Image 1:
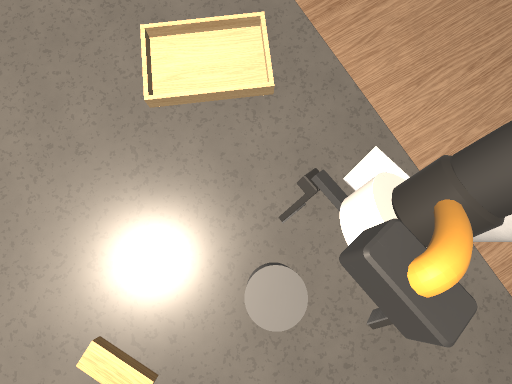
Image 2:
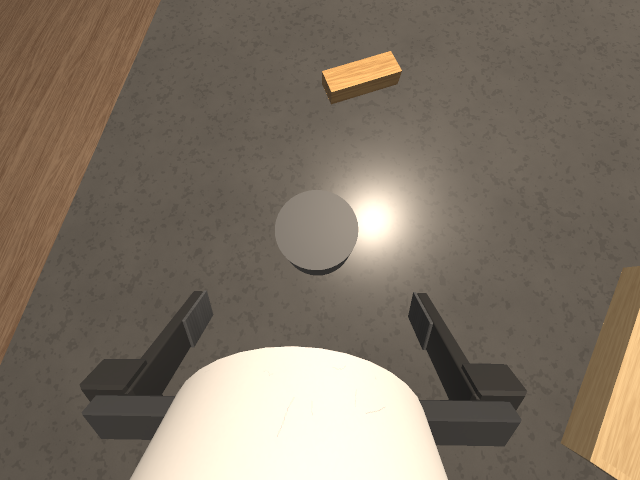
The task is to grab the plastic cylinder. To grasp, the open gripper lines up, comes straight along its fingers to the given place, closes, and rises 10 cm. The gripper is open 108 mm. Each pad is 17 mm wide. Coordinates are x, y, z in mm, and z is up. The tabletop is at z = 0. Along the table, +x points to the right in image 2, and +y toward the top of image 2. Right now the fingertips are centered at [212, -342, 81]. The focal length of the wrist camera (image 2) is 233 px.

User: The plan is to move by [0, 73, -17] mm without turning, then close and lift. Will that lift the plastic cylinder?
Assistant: No.

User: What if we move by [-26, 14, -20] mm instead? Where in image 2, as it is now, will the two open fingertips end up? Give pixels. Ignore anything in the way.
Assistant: [188, 280] and [356, 281]

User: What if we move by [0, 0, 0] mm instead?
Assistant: [210, 303] and [410, 304]

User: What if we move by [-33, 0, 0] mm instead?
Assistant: [151, 302] and [349, 304]

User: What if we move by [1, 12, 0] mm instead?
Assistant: [214, 279] and [409, 281]

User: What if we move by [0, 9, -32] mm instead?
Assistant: [233, 288] and [391, 289]

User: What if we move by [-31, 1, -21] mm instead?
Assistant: [178, 299] and [348, 301]

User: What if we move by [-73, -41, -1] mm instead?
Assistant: [60, 386] and [271, 389]

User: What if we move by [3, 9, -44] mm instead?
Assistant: [243, 288] and [390, 289]
